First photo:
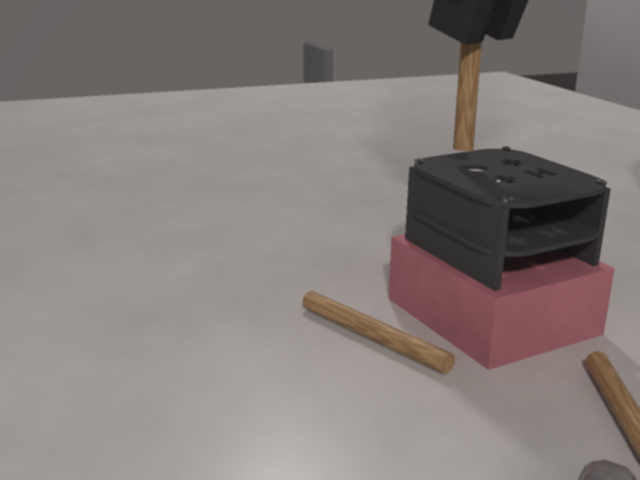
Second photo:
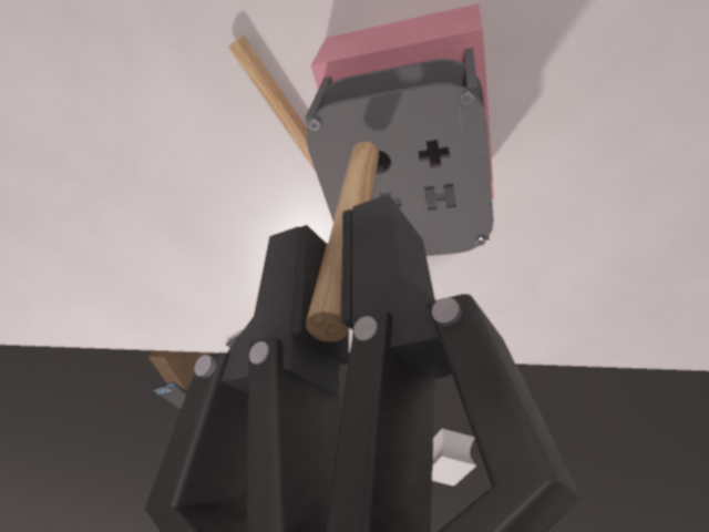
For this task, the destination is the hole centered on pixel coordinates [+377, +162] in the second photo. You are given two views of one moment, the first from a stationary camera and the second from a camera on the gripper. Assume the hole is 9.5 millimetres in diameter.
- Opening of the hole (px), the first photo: (476, 167)
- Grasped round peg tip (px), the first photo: (463, 148)
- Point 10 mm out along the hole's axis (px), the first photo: (478, 144)
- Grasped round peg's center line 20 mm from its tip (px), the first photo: (466, 101)
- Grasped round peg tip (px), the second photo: (365, 154)
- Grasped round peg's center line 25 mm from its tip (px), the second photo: (356, 194)
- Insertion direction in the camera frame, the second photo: [0.14, -0.68, 0.72]
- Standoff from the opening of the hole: 7 mm
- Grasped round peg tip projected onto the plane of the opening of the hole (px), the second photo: (367, 144)
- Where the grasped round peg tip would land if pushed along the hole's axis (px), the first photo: (461, 164)
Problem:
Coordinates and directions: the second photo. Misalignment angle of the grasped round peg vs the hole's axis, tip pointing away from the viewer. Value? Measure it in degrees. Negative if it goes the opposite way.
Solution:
4
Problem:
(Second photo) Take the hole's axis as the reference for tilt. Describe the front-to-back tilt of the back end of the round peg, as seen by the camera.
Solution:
Leaning toward the camera
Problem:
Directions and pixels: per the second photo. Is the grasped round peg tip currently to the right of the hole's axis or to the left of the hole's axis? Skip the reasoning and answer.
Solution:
Left
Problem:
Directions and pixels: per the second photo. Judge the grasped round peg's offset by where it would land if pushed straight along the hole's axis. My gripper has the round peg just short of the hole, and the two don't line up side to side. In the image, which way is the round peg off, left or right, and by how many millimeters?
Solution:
Left, 5 mm
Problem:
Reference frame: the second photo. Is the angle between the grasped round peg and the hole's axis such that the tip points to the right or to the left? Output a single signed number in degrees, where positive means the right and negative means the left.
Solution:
-1
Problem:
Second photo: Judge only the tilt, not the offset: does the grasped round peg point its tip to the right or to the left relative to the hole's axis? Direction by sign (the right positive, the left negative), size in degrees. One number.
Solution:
-1
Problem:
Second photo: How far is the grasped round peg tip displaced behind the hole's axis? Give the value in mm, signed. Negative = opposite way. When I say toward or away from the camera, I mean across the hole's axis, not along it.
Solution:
-6
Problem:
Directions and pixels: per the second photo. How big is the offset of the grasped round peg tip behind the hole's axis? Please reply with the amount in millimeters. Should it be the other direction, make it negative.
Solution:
-6
